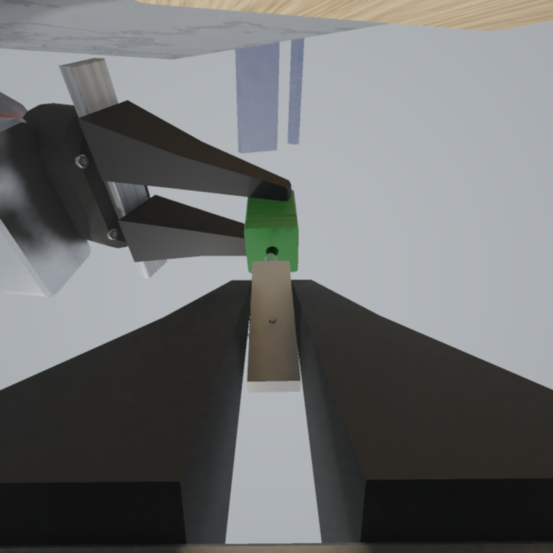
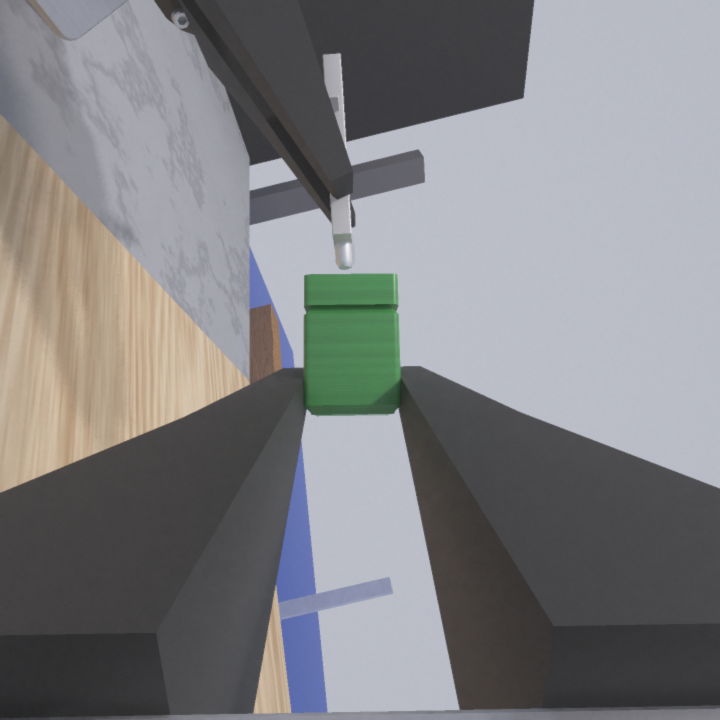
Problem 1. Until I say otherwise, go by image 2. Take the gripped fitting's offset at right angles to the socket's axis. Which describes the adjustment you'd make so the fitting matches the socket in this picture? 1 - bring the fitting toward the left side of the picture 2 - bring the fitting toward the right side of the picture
2

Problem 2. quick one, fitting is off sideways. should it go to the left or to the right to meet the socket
to the right

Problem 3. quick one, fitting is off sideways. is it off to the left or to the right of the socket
to the left

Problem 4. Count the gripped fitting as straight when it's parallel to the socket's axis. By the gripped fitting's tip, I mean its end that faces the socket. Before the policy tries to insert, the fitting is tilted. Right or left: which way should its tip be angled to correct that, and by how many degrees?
Left, 3 degrees

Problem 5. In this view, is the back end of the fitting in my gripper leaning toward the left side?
Yes
